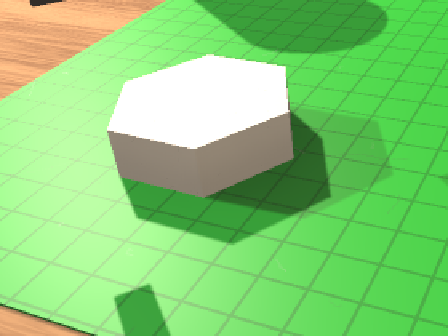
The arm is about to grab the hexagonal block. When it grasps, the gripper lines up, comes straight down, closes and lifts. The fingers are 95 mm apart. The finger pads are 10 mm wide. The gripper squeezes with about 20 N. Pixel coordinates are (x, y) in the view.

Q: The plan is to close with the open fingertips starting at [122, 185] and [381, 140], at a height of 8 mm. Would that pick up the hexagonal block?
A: No
